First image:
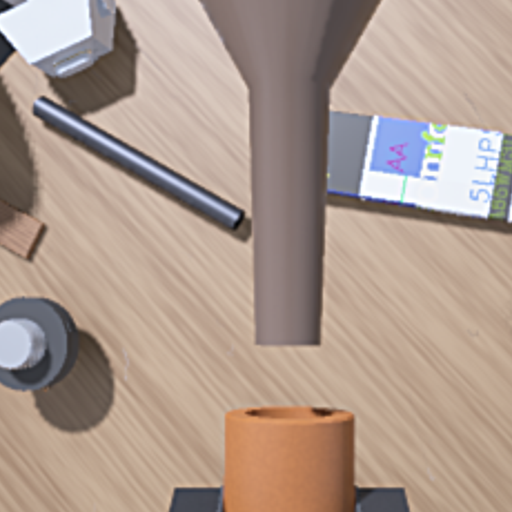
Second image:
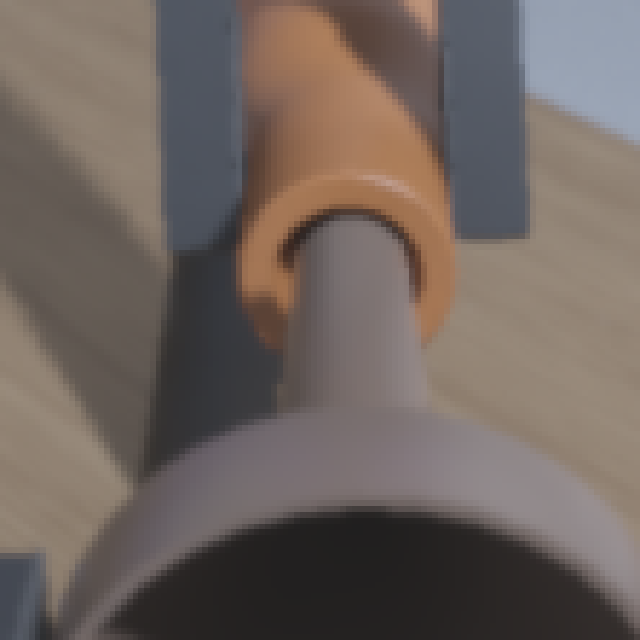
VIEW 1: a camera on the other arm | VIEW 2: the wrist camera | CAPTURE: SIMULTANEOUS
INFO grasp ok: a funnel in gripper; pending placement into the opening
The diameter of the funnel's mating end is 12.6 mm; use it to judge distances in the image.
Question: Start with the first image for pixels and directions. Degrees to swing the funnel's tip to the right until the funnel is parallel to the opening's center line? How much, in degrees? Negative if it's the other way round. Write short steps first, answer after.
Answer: Tip at [287, 345]
50 mm back along its center line: [289, 20]
If it were straight, that would be at [289, 20]
The difference has a component of 0.0 px to the right
At about 6.48 px/mm, that's 0.0 / 6.48 = 0.0 mm
Its rear end leans asin(0.0 / 50) = 0° that way
=> 0
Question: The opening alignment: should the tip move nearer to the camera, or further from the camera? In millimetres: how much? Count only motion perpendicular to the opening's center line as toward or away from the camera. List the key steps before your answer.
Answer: The first image: tip at [287, 345], opening at [290, 412]
The second image: tip at [350, 271], opening at [347, 277]
Let g be the gap along the axis, d the offset away from the first image's camera, and s the offset to the right in the first image
s ≈ -0.4 mm
In the first image it looks 10.2 mm out along the axis: 0.99 g + 0.11 d = 10.2
In the second image it looks -0.5 mm out along the axis: 0.41 g + 0.91 d + 0.02 s = -0.5
Solving: g = 10.9 mm, d = -5.5 mm
=> Further, 5.5 mm
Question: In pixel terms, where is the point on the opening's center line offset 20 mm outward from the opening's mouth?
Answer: [290, 286]
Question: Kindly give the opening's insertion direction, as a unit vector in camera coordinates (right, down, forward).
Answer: [-0.01, 1.00, -0.03]
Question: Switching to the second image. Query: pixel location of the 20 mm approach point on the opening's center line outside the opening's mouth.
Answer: [350, 374]
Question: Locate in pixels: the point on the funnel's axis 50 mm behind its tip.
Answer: [359, 581]
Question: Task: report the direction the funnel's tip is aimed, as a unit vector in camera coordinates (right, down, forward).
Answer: [-0.01, -0.29, 0.96]
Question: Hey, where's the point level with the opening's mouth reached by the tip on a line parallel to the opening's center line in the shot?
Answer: [349, 222]
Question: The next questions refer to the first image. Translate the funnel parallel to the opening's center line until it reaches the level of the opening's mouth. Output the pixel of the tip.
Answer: [287, 417]
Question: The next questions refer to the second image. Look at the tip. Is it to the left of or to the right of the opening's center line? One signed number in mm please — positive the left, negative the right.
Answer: -0.3
